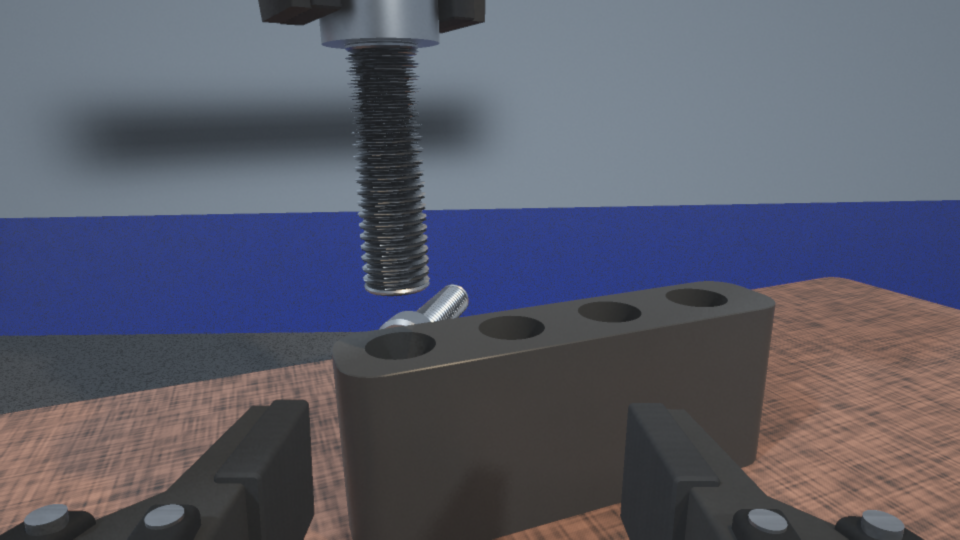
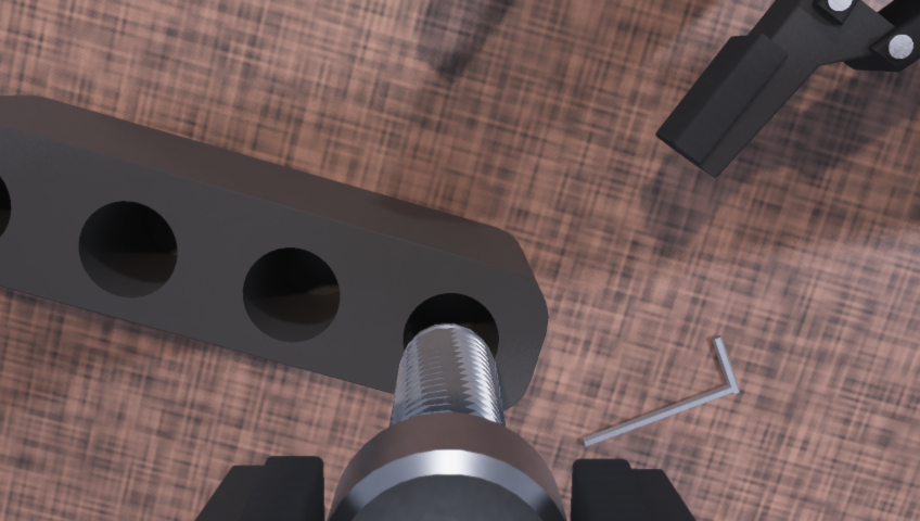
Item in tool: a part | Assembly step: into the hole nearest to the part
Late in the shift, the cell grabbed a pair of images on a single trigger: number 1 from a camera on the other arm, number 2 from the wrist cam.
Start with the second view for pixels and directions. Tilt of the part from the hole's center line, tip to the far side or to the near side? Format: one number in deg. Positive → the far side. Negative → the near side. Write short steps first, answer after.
If it were straight, the part would be seen about 18° from end-on
It's seen about 18° from end-on
Its tail end leans 18 - 18 = 0°
So: 0
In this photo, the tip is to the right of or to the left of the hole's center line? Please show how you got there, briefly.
Tip at (447, 369), hole at (450, 339)
Gap along the axis ≈ 18.2 mm
Pushed straight in, it lands at (447, 344)
Its miss has a component of 3.3 px left
Scale that way ≈ 4.45 px/mm
Offset = 3.3 / 4.45 = 0.7 mm
So: left
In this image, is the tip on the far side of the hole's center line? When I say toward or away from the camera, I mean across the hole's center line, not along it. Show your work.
The second view: tip at (447, 369), hole at (450, 339)
The first view: tip at (397, 286), hole at (400, 345)
Let g be the gap along the axis, d the offset away from the second view's camera, and s the offset to the right in the second view
s ≈ -0.7 mm
In the second view it looks 5.9 mm out along the axis: 0.27 g + 0.96 d + 0.01 s = 5.9
In the first view it looks 17.3 mm out along the axis: 0.92 g + 0.34 d - 0.18 s = 17.3
Solving: g = 18.3 mm, d = 1.0 mm
So: yes
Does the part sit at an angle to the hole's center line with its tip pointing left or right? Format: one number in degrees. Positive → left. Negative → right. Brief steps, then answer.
Tip at (447, 369)
50 mm back along its center line: (447, 468)
If it were straight, that would be at (447, 468)
The difference has a component of 0.0 px left
At about 6.58 px/mm, that's 0.0 / 6.58 = 0.0 mm
Its tail end leans asin(0.0 / 50) = 0° that way
So: 0
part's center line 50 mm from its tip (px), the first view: (385, 112)
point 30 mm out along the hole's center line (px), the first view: (394, 249)
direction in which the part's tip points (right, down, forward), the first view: [0.02, 0.96, 0.28]
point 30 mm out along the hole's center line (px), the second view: (451, 382)
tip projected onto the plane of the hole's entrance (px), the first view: (400, 343)
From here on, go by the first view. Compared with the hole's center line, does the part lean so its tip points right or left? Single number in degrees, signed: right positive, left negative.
0
